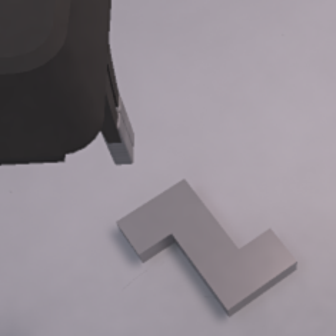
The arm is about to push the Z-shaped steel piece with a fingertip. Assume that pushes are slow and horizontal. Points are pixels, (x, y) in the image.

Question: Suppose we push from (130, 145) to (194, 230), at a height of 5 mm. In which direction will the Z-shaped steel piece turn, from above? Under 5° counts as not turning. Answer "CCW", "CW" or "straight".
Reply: straight
